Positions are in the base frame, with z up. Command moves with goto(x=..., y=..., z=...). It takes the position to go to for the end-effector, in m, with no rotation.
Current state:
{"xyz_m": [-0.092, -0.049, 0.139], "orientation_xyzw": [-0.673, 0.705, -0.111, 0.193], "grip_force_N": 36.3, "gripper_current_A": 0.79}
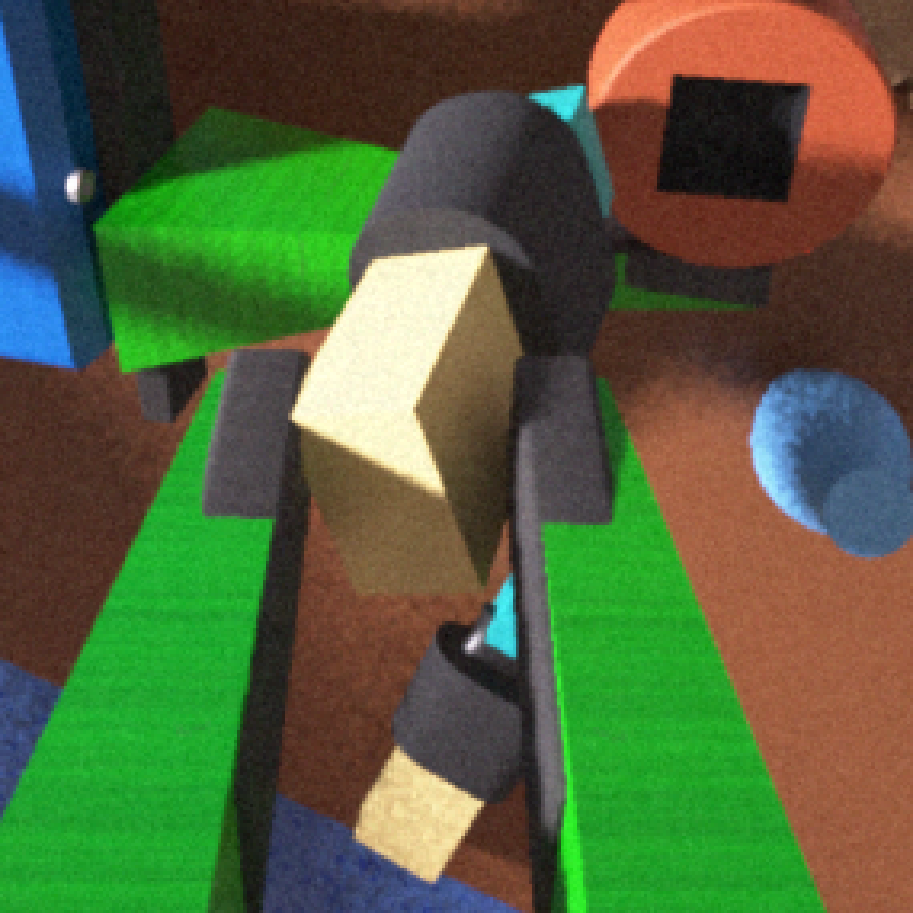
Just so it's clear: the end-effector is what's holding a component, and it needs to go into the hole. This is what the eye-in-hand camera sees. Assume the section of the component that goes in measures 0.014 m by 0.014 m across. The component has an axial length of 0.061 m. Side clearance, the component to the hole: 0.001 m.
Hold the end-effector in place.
goto(x=-0.092, y=-0.049, z=0.139)
